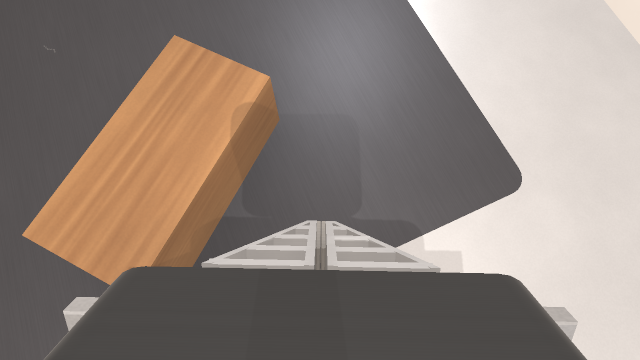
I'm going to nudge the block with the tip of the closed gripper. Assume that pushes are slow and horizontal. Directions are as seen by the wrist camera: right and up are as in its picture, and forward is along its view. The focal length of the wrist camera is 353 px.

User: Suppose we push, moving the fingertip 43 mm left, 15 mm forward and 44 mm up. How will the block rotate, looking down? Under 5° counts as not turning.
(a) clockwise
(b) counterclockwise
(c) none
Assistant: b
